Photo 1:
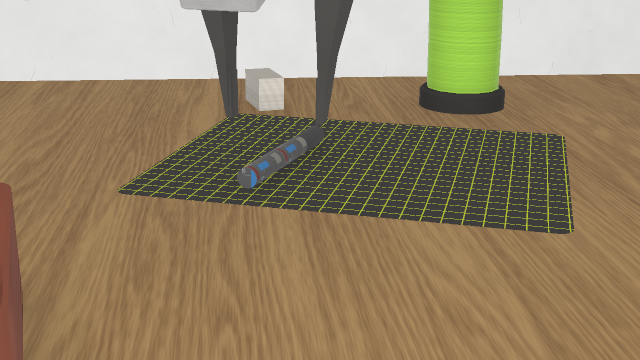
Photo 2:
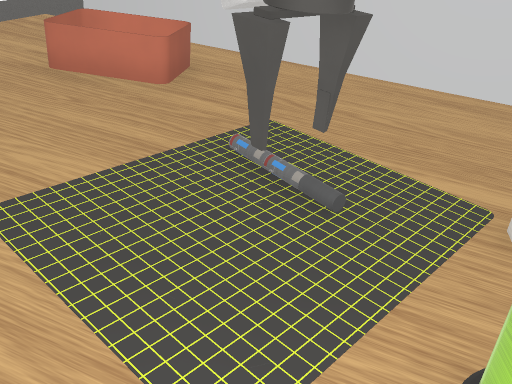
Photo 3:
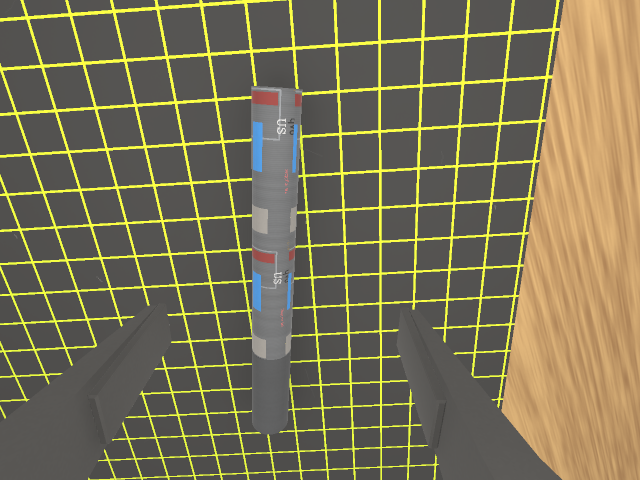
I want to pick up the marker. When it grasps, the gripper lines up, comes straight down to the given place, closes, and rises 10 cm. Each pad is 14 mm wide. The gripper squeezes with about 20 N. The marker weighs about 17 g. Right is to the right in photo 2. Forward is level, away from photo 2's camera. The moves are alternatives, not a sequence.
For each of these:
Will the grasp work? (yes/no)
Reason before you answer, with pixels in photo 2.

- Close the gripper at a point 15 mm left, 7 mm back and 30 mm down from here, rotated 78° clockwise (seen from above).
Open fingertips: (238, 158) and (304, 184)
Their height above the table: 6 mm
Way in: a finger hits the marker at (307, 175).
Answer: no

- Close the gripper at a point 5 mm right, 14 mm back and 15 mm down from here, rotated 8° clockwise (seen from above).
Open fingertips: (261, 168) and (326, 154)
Their height above the table: 21 mm
Way in: clear.
Between the pads: nothing. They close 5 mm short of it.
Answer: no

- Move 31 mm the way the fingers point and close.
Open fingertips: (257, 179) and (313, 160)
Their height above the table: 5 mm
Way in: clear.
The fingers overlap it by 11 mm from their tips.
Width at the pads: 16 mm
Once gripped, the pads press on it head-on.
Weight: about 17 g
Center of mass: (282, 169), 1 mm horizontally from the middle of where it's gripped
The pads can hold that.
Answer: yes
